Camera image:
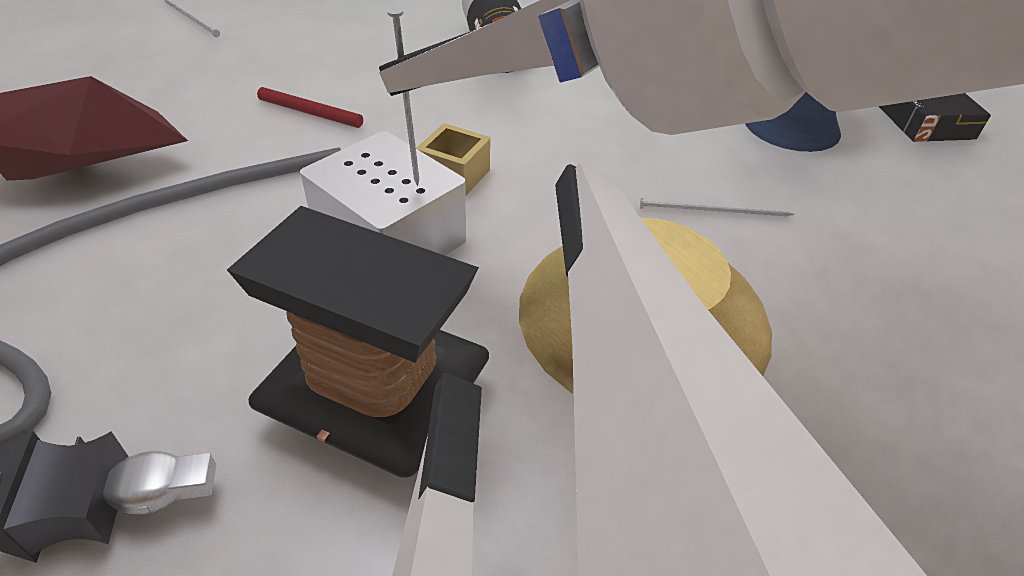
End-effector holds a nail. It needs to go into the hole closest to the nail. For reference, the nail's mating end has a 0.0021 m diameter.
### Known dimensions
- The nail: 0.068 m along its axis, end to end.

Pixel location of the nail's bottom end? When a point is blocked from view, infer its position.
[417, 186]
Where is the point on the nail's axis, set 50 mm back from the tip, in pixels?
[402, 64]
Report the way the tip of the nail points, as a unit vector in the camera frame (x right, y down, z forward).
[-0.01, 0.67, 0.75]
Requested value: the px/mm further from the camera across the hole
1.6
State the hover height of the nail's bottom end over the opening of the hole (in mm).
1.3 mm
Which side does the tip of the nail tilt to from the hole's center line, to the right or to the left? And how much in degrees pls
right, 2.1 deg
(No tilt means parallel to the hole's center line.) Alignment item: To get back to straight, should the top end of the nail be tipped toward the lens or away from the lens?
The top end should be tipped 3.5° away from the lens.
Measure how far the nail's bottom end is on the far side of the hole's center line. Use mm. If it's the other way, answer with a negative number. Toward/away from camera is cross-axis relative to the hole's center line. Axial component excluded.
+1.4
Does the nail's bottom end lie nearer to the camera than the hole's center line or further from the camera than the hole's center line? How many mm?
further, 1.4 mm
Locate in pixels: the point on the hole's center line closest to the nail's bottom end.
[420, 188]
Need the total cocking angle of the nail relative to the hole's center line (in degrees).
4.1 deg
